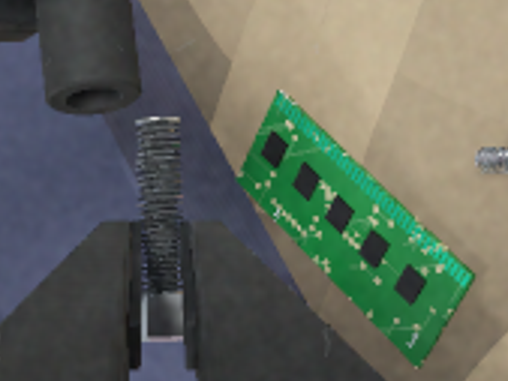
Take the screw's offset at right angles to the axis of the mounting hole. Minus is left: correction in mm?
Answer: -7.6 mm
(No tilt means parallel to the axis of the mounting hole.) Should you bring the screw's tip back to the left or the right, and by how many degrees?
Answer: The left, 5.1°
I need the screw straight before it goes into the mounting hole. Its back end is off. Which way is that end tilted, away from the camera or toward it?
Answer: Away from the camera.
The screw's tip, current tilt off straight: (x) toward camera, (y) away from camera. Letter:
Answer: x
